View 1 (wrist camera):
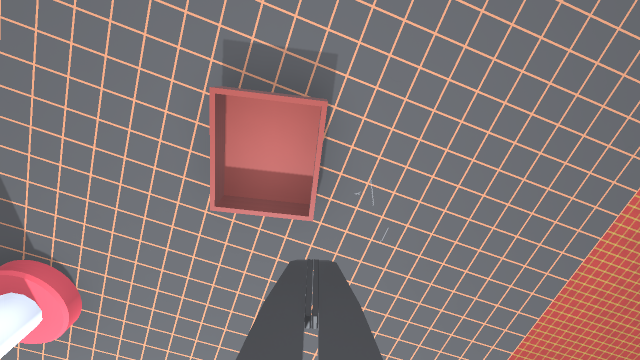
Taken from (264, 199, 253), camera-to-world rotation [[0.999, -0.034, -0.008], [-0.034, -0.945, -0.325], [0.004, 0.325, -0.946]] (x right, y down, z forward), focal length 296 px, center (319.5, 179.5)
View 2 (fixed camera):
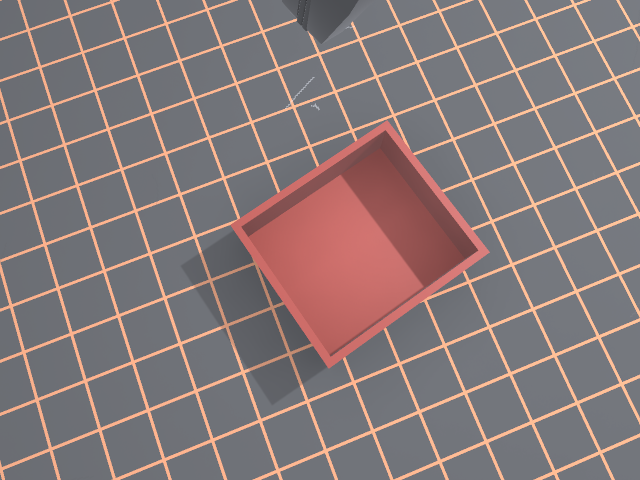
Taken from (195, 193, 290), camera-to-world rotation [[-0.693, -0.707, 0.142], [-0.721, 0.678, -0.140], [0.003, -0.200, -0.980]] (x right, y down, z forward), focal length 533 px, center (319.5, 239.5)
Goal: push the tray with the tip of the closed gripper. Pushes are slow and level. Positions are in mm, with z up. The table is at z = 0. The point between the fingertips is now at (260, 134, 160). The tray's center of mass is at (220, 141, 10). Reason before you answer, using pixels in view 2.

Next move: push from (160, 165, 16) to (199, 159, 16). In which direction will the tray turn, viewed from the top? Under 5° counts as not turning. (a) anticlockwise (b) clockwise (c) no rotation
Center of mass: (356, 245)
Path: (408, 360) to (362, 296)
Looking along the push, its line passes 14 mm left of the center of mass.
Pushing on the left turns it clockwise.
Answer: b
